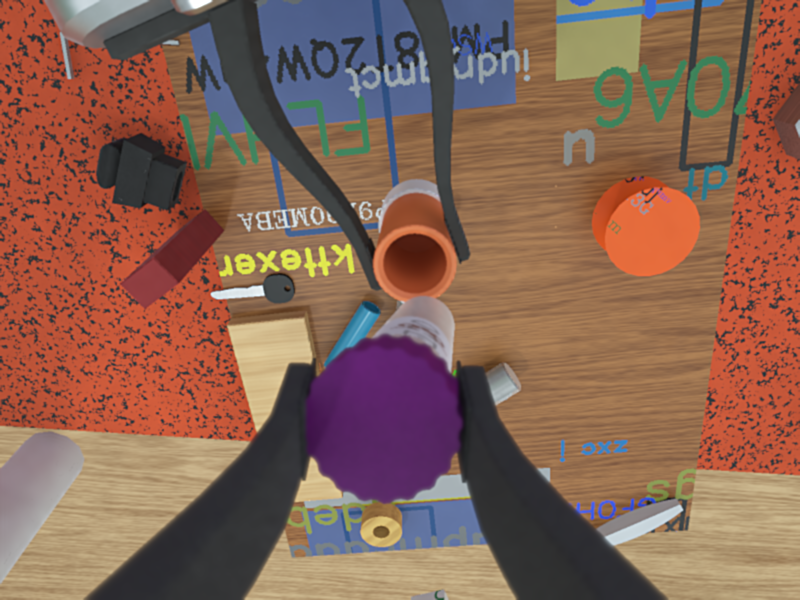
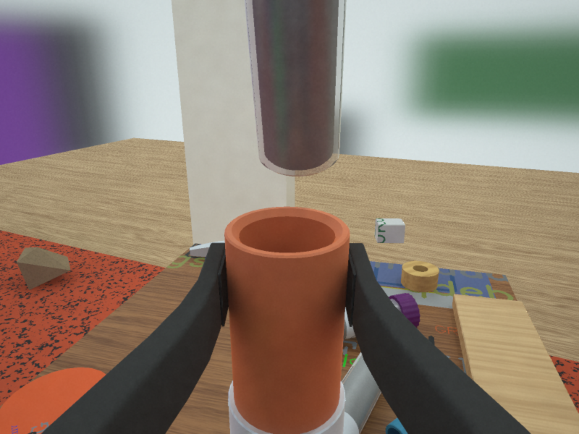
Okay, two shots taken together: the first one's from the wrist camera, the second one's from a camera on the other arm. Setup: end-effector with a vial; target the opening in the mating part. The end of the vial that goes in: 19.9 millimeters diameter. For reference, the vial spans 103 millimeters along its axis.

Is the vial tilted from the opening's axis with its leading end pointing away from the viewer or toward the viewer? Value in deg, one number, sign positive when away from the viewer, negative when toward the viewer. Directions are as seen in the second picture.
17
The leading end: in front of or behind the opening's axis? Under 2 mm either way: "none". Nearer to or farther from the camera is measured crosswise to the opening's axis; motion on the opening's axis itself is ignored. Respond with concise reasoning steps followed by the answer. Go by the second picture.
The second picture: leading end at [298, 156], opening at [287, 227]
The first picture: leading end at [423, 326], opening at [414, 265]
Let g be the gap along the axis, d the offset away from the second picture's camera, and s the offset to the right in the second picture
s ≈ 2.6 mm
In the second picture it looks 17.8 mm out along the axis: 0.92 g + 0.4 d - 0.01 s = 17.8
In the first picture it looks 19.6 mm out along the axis: 0.34 g + 0.88 d + 0.34 s = 19.6
Solving: g = 12.2 mm, d = 16.6 mm
Answer: behind
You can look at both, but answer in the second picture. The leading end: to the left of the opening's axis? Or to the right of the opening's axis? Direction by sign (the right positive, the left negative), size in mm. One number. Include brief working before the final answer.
Leading end at [298, 156], opening at [287, 227]
Gap along the axis ≈ 12.2 mm
Pushed straight in, it lands at [298, 202]
Its miss has a component of 10.8 px to the right
Scale that way ≈ 4.15 px/mm
Offset = 10.8 / 4.15 = 2.6 mm
Answer: 2.6
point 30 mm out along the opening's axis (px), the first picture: [413, 301]
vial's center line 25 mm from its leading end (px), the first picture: [418, 339]
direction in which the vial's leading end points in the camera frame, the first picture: [0.10, -0.11, 0.99]
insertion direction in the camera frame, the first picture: [0.03, -0.39, 0.92]
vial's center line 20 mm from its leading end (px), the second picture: [297, 77]
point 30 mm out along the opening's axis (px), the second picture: [287, 88]
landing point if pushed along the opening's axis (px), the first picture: [423, 310]
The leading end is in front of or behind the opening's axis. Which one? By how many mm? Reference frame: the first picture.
behind, 16.5 mm
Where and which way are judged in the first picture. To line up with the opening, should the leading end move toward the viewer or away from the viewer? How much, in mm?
toward, 16.5 mm
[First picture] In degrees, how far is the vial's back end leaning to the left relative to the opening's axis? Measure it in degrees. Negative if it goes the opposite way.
4
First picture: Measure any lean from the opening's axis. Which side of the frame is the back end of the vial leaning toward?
Left
